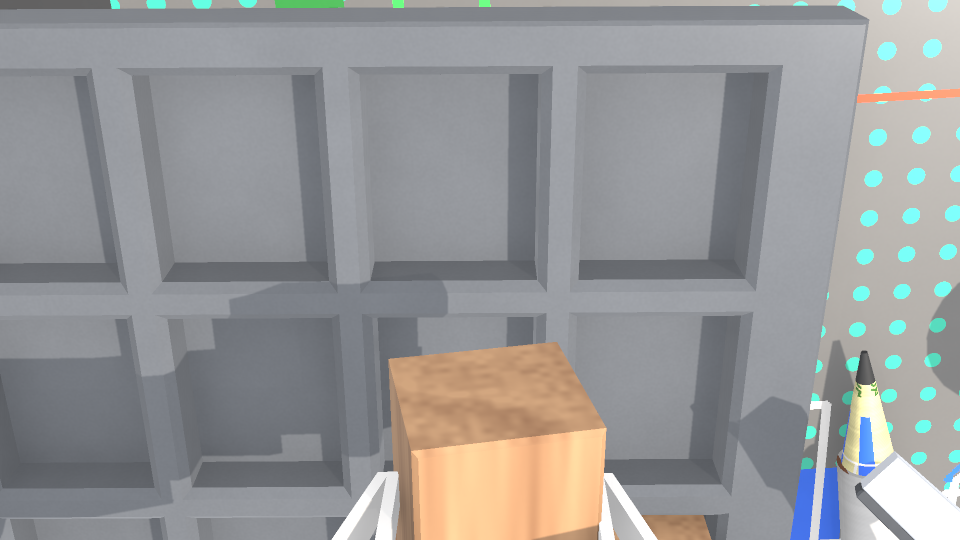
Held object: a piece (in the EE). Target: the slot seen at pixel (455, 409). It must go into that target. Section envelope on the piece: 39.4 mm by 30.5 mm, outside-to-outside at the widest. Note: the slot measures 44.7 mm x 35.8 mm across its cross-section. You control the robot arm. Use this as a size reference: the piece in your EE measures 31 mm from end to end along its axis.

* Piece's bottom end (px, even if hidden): (473, 440)
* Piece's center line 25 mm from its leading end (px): (503, 524)
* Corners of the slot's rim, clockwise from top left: (371, 321), (537, 321), (533, 490), (380, 491)
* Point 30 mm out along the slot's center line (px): (453, 491)
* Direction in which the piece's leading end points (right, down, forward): [-0.20, -0.40, 0.89]
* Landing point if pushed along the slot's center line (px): (473, 346)
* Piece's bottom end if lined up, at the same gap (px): (452, 511)

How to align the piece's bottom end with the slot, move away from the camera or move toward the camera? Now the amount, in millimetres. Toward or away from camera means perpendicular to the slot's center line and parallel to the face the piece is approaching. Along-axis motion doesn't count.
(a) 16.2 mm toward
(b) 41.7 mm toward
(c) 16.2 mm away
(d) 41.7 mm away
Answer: c

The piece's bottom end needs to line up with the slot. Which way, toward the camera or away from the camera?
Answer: Away

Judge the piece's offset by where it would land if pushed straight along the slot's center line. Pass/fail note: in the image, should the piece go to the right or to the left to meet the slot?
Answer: To the left

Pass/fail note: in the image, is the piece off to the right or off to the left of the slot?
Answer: Off to the right

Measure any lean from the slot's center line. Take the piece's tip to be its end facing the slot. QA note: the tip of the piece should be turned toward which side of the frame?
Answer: Right
